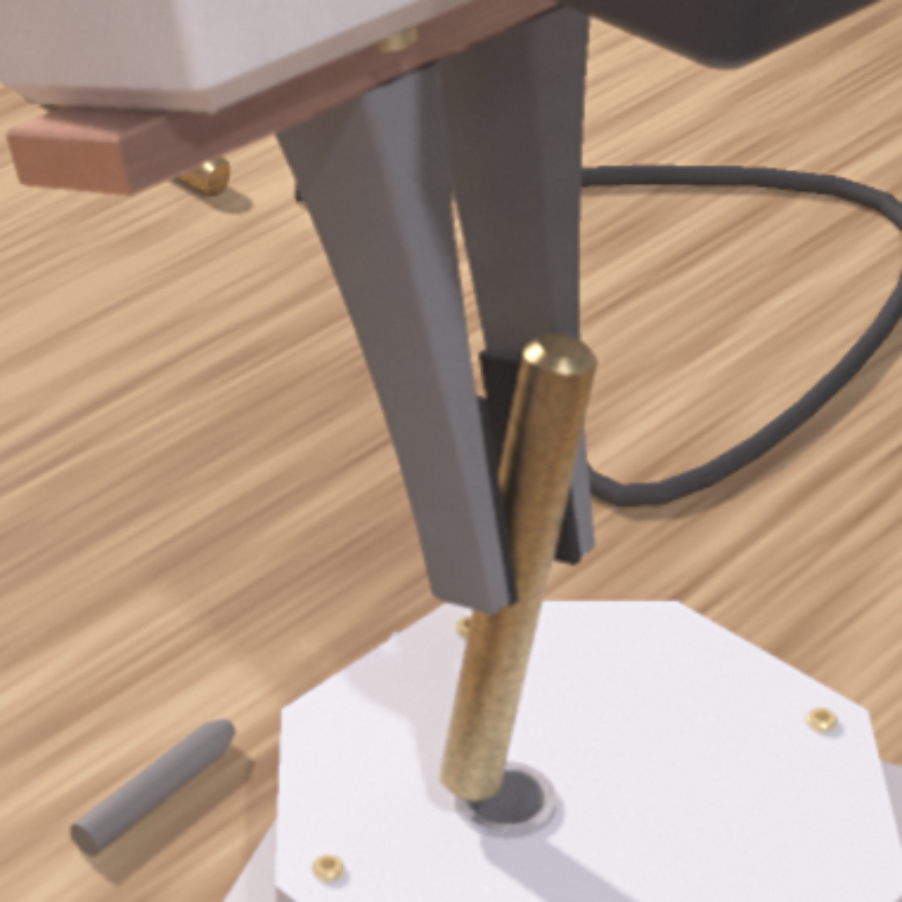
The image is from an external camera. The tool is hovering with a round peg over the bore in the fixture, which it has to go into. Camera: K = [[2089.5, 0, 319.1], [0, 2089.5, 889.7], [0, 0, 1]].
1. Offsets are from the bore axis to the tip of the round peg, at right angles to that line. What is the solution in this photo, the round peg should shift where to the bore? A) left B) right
B
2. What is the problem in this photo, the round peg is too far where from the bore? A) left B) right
A
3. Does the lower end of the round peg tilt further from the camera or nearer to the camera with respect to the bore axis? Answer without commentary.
Nearer
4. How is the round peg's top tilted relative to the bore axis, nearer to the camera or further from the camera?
Further
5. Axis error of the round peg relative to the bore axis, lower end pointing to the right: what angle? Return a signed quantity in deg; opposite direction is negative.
-7
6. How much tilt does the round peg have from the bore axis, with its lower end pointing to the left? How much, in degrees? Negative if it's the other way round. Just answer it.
+7
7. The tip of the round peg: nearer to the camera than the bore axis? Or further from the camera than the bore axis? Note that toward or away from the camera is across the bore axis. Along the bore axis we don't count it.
Nearer
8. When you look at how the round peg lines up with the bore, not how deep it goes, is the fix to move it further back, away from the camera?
Yes
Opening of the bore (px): (505, 795)
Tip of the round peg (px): (468, 786)
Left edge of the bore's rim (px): (466, 792)
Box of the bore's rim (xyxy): [466, 768, 544, 823]
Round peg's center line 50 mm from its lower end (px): (535, 477)
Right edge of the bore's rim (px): (545, 797)
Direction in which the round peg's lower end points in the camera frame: [-0.12, 0.74, 0.66]
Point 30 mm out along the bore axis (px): (517, 632)
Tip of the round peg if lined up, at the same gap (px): (507, 777)
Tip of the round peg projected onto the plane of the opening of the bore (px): (467, 804)
